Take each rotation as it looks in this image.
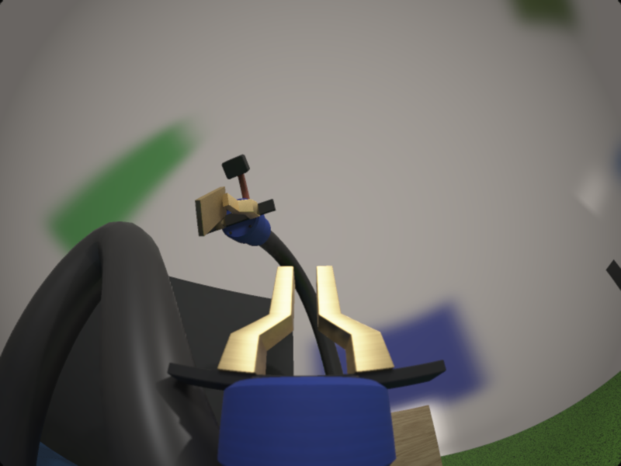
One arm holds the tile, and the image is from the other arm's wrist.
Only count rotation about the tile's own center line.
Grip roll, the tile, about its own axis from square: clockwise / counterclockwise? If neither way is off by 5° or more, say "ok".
Clockwise
